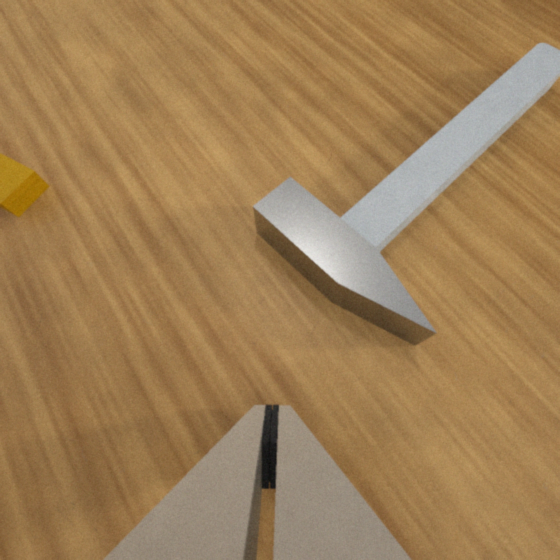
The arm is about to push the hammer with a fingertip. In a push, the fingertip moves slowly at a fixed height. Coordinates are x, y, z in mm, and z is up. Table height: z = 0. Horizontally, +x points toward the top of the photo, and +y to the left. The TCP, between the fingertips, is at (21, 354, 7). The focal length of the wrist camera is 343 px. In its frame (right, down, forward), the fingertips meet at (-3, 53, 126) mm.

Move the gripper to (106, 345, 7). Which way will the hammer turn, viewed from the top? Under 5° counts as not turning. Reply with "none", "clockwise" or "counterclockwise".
clockwise
